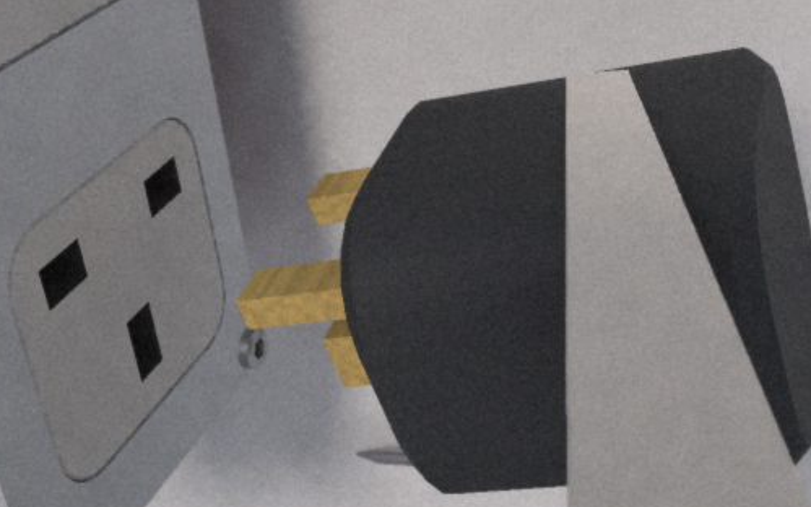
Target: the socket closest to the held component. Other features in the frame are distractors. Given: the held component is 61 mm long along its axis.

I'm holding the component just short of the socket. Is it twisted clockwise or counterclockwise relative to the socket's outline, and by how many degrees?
Counterclockwise, 4 degrees.
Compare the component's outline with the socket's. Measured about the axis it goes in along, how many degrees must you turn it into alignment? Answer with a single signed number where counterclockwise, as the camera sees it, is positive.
-4 degrees
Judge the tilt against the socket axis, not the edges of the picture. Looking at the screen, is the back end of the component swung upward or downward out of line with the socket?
upward
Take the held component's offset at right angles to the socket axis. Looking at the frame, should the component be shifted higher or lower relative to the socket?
Lower
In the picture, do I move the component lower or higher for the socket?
Move it lower in the picture.
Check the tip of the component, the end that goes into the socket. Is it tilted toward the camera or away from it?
Away from it
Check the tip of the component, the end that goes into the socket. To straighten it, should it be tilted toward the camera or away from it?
Toward the camera
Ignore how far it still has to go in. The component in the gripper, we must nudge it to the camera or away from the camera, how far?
To the camera, 4.9 mm.
